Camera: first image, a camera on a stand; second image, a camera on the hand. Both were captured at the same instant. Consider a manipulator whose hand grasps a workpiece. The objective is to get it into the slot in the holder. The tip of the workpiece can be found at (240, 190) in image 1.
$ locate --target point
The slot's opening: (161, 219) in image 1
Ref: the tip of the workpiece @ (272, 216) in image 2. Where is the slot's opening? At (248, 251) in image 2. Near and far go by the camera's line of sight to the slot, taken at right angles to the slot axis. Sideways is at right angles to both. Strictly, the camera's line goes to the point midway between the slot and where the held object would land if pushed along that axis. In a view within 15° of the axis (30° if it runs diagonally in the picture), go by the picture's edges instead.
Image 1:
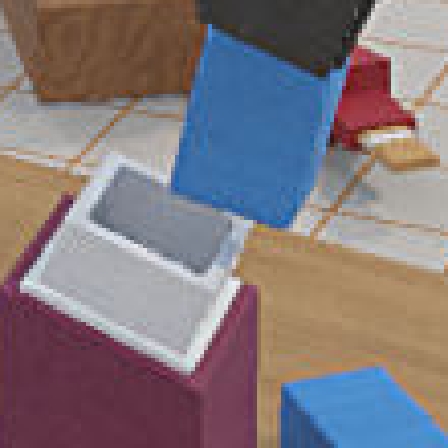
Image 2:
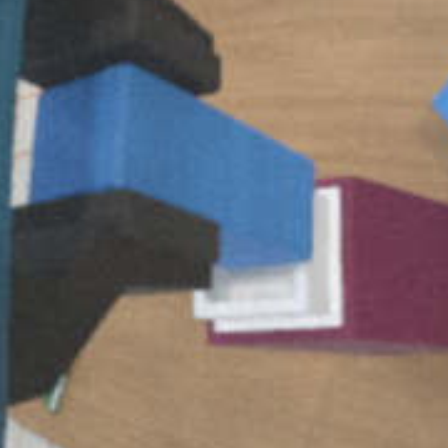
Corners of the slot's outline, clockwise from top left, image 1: (121, 162), (237, 219), (203, 278), (83, 218)
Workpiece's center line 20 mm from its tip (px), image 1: (271, 76)
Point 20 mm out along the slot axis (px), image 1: (207, 116)
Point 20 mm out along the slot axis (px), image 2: (199, 234)
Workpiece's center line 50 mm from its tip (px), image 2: (81, 139)
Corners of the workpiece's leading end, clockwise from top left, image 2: (235, 179), (312, 165), (311, 257), (232, 266)
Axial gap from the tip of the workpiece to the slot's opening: 8.2 mm
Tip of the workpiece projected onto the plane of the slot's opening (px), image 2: (289, 224)
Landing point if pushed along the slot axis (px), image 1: (222, 232)

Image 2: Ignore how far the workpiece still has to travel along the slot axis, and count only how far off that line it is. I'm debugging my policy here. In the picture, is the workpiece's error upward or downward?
Upward

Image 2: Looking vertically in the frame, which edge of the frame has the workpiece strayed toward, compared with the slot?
The top edge

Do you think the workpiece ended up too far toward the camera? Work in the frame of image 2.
Yes

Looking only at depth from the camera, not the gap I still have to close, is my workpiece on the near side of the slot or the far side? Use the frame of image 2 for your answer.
It's on the near side.

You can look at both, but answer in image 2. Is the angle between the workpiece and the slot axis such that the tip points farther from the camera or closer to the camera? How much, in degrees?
Closer, 9°

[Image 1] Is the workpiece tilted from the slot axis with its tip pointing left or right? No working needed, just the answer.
Right
